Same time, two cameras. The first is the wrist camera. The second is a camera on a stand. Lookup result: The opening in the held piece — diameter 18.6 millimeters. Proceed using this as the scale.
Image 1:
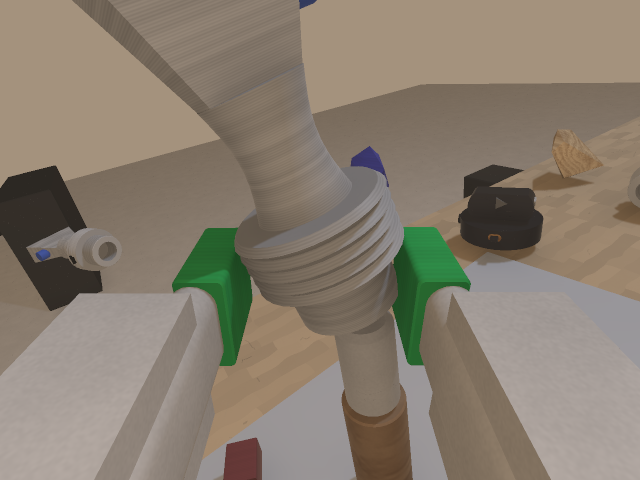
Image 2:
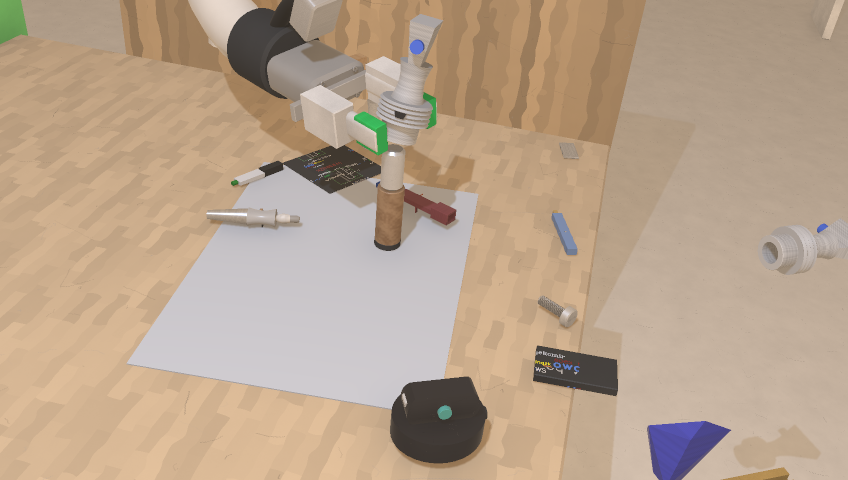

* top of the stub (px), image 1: (362, 317)
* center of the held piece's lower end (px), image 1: (349, 297)
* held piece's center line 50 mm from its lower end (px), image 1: (271, 133)
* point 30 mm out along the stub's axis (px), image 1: (349, 227)
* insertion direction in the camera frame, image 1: [0.16, 0.87, 0.46]
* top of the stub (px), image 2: (394, 148)
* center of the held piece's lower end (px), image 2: (397, 138)
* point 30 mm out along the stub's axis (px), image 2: (396, 113)
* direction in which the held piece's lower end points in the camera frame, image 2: [-0.25, 0.88, 0.40]
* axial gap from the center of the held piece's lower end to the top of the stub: 8.0 mm
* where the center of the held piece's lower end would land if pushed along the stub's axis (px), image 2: (396, 147)
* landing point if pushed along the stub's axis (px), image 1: (352, 318)
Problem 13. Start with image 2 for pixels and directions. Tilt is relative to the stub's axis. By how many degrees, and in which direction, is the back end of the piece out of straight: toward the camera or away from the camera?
9.7°, away from the camera
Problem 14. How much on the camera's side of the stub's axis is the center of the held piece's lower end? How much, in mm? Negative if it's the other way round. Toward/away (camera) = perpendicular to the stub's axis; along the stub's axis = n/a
-2.0
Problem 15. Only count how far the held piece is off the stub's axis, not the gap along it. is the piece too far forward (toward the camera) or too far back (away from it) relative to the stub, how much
too far back, 2.0 mm
